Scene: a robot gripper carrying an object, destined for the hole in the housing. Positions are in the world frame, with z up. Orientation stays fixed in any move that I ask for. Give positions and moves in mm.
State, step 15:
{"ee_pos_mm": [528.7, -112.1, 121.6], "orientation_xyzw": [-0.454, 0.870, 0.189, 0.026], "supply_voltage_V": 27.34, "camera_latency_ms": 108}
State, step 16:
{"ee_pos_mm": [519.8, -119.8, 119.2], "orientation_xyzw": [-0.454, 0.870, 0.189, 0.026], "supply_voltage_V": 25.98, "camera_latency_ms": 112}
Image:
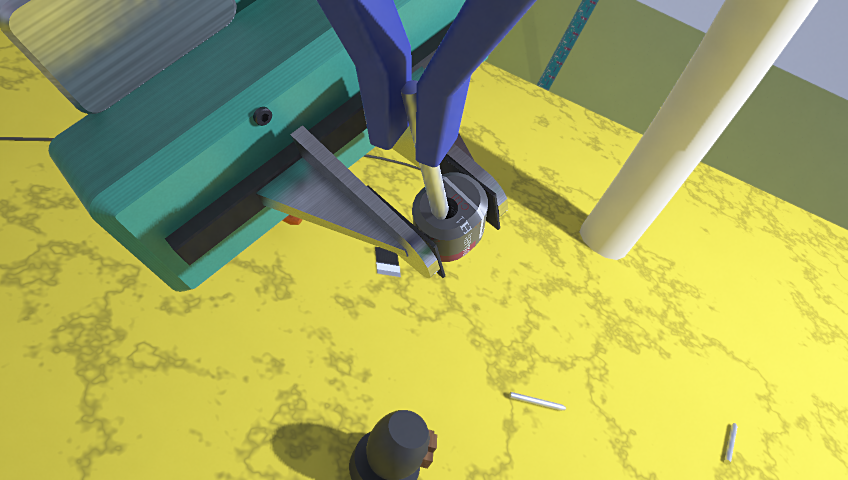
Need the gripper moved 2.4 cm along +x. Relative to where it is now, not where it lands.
[24.0, 0.0, 0.0]

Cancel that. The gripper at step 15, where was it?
[528.7, -112.1, 121.6]
